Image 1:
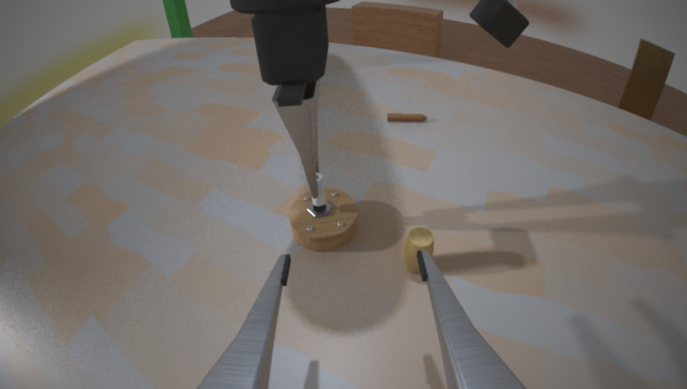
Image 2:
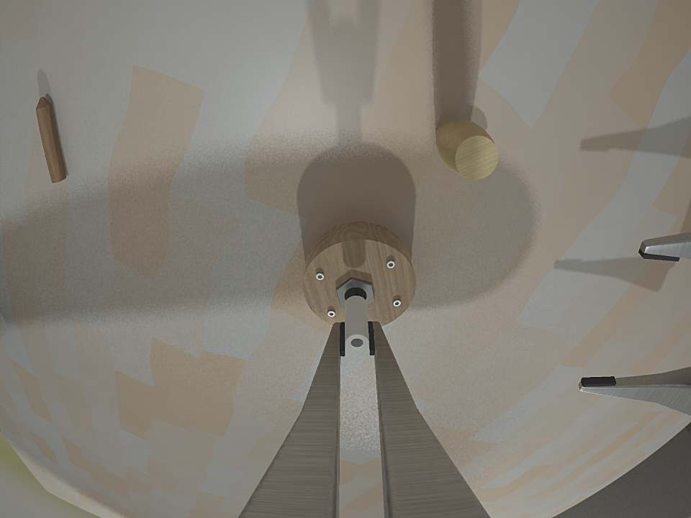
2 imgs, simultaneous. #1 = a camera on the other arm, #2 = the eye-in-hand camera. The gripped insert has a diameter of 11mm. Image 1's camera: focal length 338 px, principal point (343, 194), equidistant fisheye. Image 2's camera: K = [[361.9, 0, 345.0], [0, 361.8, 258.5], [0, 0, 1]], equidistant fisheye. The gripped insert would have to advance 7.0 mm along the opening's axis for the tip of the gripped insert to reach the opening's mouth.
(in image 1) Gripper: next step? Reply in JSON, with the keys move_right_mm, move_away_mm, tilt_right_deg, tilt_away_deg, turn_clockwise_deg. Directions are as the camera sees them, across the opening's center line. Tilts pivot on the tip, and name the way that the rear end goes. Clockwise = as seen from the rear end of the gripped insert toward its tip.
{"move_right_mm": -0.4, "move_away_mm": 0.1, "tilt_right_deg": 0, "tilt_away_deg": 0, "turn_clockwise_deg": 0}
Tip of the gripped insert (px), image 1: (319, 201)
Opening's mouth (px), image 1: (319, 207)
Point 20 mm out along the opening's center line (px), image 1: (317, 190)
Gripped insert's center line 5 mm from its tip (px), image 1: (318, 197)
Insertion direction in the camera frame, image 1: [0.05, 0.72, 0.69]
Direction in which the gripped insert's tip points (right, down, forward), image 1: [0.05, 0.72, 0.69]
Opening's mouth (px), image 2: (355, 296)
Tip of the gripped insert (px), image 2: (355, 304)
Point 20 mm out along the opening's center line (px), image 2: (356, 321)
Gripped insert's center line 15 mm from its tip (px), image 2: (356, 324)
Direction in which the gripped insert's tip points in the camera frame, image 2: [0.00, -0.53, 0.85]
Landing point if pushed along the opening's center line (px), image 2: (355, 295)
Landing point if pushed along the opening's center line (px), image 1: (320, 207)
